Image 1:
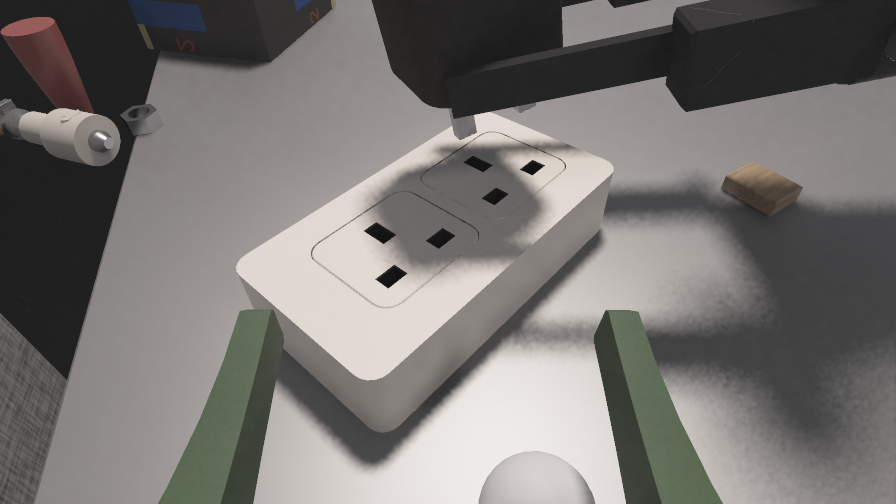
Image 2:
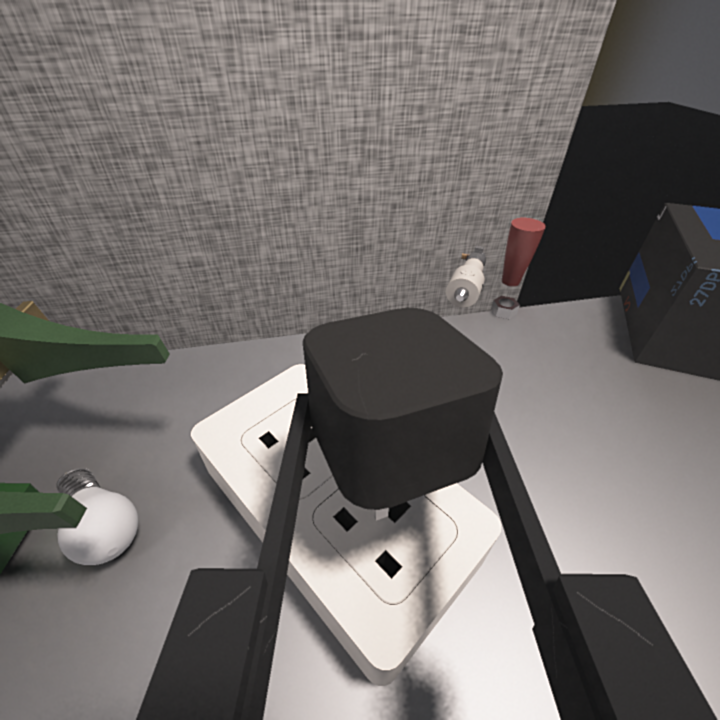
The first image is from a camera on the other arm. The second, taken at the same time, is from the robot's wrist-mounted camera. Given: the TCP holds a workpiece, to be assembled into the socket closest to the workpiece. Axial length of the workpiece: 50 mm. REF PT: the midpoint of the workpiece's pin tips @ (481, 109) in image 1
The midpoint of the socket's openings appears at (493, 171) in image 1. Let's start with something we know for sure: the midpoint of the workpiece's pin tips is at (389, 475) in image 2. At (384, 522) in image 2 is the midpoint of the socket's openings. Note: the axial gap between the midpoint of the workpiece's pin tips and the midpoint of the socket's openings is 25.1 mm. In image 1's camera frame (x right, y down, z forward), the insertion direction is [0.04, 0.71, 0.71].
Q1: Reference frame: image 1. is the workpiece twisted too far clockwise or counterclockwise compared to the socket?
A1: clockwise
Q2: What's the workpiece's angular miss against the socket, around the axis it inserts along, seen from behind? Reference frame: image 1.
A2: 22 degrees clockwise
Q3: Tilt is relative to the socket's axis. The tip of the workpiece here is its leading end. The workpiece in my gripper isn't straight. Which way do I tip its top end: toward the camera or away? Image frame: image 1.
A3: Away from the camera.
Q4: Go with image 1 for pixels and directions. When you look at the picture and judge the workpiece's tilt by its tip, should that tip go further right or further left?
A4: The tip should go further left.
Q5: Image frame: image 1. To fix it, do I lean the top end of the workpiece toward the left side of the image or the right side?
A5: Right side
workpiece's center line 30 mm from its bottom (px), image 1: (467, 20)
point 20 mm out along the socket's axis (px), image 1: (495, 123)
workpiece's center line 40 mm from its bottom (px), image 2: (394, 380)
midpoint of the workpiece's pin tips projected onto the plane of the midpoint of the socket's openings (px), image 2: (386, 510)
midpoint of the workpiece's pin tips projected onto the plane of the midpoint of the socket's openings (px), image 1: (480, 170)
